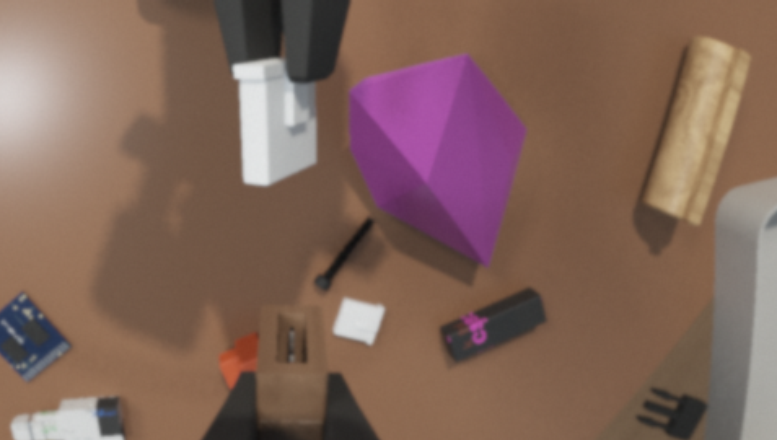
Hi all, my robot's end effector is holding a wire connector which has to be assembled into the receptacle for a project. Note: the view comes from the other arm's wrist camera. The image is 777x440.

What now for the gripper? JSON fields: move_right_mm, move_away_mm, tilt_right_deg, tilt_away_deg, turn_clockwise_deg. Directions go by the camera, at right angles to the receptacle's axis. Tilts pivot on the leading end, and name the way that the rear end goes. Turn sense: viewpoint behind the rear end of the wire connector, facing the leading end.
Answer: {"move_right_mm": 2.1, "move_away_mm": -13.4, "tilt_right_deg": 2, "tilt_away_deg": 0, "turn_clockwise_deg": -28}
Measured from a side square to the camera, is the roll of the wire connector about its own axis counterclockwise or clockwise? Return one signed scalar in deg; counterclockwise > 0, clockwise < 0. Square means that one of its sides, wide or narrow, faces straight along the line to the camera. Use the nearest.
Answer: -29
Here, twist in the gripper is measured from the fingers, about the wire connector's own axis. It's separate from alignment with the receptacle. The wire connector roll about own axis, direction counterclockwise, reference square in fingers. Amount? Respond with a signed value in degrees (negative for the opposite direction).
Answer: -2
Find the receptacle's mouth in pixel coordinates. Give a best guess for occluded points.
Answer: (292, 336)
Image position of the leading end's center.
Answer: (281, 172)
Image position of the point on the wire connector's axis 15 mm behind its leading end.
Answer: (279, 83)
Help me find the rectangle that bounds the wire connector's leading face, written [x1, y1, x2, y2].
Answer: [243, 161, 316, 186]
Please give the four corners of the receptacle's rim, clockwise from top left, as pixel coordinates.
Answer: (278, 312), (305, 312), (308, 363), (276, 363)
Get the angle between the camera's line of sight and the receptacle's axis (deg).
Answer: 62 degrees
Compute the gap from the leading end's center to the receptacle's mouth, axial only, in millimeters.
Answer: 23.6 mm
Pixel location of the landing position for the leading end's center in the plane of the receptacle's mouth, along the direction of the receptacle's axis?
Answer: (280, 300)
